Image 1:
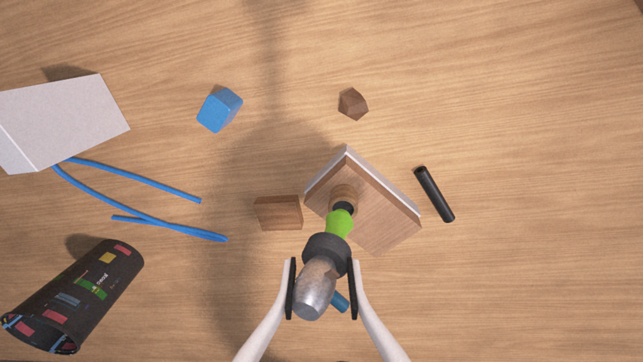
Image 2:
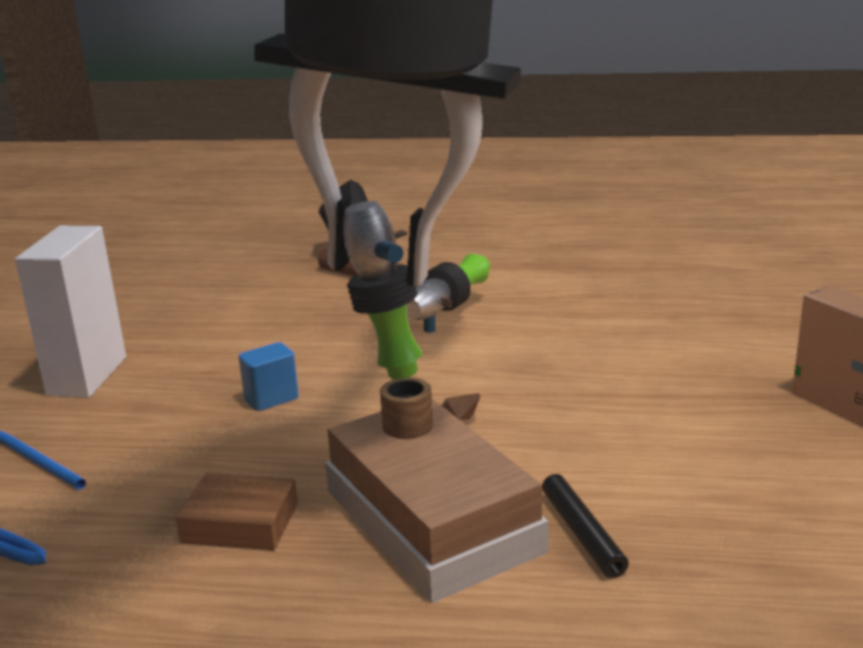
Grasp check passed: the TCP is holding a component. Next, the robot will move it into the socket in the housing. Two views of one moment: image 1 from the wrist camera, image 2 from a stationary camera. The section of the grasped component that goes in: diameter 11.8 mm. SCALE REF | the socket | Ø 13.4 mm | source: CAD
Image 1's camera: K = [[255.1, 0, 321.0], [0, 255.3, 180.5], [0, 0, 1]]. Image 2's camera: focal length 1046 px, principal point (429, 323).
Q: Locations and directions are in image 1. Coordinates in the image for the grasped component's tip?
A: (341, 216)
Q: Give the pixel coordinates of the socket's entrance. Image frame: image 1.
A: (343, 209)
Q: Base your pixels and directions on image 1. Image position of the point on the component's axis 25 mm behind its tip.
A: (331, 244)
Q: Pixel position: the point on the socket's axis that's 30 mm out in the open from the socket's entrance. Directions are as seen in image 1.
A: (340, 243)
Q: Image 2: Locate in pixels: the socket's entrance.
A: (405, 388)
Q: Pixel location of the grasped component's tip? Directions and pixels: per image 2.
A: (403, 372)
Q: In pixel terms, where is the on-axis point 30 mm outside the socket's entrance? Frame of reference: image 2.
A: (401, 316)
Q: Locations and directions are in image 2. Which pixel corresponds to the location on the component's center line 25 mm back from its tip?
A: (387, 311)
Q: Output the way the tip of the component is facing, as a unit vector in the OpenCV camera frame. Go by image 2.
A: [0.22, 0.91, 0.36]
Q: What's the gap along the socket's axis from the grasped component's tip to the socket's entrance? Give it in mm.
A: 6.7 mm
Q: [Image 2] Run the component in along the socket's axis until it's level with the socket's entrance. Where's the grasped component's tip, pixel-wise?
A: (404, 388)
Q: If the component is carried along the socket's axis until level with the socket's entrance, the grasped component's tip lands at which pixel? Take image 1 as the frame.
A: (342, 209)
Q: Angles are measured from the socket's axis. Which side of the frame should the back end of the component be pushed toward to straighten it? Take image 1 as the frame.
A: Right
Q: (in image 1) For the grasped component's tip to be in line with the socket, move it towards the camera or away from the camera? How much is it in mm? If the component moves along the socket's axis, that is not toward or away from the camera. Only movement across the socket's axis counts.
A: 0.0 mm
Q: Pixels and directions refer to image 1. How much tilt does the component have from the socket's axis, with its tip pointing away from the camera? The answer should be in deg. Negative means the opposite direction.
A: 0
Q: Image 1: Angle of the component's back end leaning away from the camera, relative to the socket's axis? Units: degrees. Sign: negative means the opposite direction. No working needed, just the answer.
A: 0
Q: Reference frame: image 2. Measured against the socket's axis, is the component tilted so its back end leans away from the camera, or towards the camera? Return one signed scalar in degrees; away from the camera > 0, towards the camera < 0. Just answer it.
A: 4
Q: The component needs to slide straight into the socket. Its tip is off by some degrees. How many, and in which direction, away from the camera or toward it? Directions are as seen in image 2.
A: 4 degrees, toward the camera.
